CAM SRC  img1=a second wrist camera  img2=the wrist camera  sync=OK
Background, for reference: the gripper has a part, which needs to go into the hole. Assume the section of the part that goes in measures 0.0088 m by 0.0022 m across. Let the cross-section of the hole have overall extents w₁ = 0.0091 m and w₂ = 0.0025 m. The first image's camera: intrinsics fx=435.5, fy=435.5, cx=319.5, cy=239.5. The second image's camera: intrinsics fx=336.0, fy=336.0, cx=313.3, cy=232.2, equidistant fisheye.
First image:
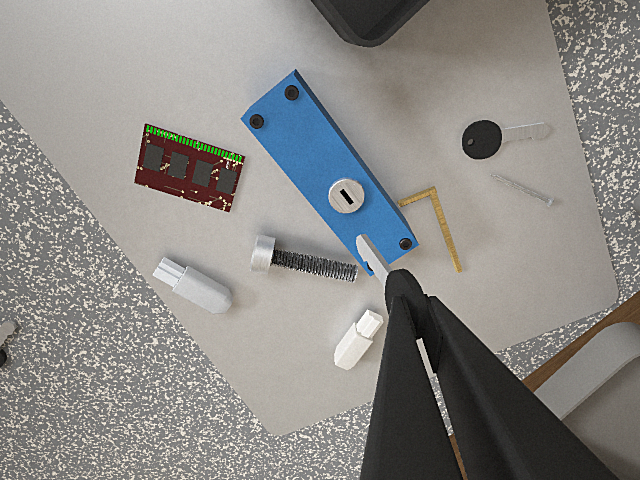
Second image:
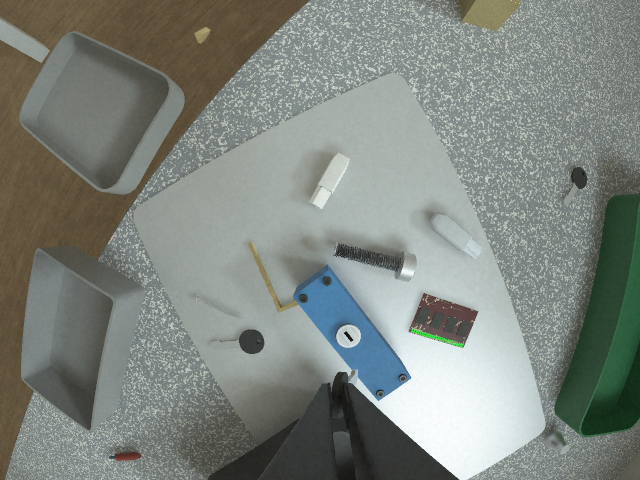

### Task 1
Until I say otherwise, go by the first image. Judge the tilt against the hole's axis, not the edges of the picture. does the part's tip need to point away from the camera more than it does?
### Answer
yes
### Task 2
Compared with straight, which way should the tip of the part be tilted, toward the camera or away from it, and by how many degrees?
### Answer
Away from the camera, 13°
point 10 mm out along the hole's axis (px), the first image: [348, 204]
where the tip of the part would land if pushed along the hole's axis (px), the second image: [348, 340]
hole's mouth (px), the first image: [346, 196]
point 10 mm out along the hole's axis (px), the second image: [349, 341]
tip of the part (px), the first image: [358, 239]
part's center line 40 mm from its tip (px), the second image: [338, 396]
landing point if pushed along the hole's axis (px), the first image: [347, 190]
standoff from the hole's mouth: 5.71 cm
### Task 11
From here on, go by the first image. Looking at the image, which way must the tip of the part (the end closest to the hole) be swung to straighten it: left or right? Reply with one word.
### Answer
right
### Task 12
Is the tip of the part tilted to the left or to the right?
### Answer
The tip is tilted to the left.
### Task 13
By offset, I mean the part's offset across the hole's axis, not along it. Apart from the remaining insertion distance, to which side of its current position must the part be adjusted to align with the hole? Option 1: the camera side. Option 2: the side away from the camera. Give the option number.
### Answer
2
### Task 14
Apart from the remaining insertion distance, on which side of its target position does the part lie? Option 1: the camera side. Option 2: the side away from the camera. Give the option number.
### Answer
1
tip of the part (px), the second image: [356, 374]
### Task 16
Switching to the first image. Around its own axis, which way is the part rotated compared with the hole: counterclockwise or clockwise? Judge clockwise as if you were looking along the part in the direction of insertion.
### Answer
clockwise
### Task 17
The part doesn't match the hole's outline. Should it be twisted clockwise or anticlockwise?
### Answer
anticlockwise
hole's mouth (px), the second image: [348, 336]
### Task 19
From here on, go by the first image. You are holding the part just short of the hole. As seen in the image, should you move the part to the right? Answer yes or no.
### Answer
No
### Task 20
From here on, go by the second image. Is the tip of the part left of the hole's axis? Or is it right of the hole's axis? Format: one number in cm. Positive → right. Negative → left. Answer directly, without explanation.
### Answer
-0.08
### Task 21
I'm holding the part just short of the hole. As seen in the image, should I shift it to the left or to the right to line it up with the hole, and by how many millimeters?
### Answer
To the right, 0.8 mm
